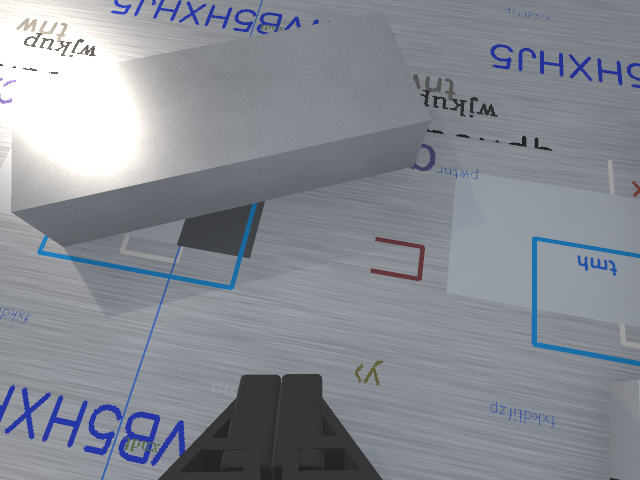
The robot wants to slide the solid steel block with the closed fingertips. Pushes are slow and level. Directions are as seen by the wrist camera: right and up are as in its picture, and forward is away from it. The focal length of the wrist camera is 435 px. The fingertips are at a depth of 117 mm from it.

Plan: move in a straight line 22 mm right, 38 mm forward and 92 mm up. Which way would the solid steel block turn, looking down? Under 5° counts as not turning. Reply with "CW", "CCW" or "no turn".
CCW
